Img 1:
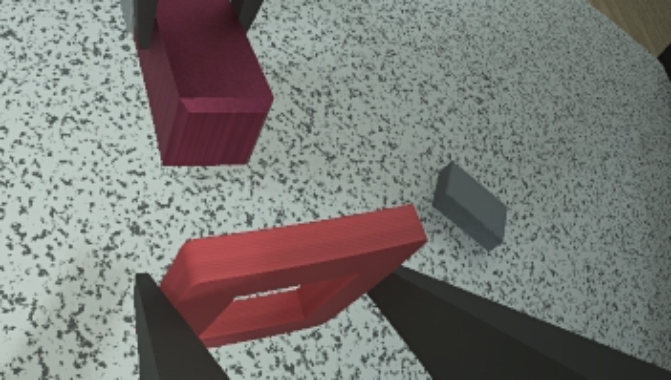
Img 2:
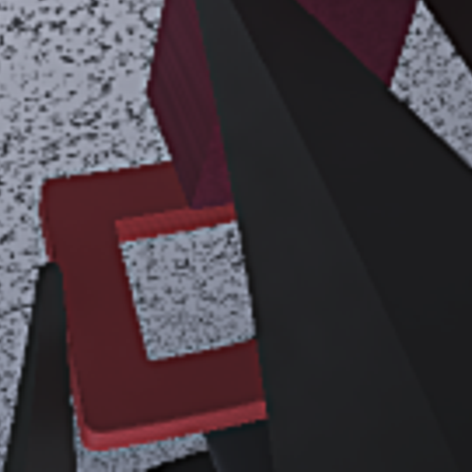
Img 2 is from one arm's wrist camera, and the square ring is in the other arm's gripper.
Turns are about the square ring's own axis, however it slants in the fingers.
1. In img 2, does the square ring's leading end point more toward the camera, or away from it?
toward
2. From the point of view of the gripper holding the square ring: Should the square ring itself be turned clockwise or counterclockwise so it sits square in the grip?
clockwise
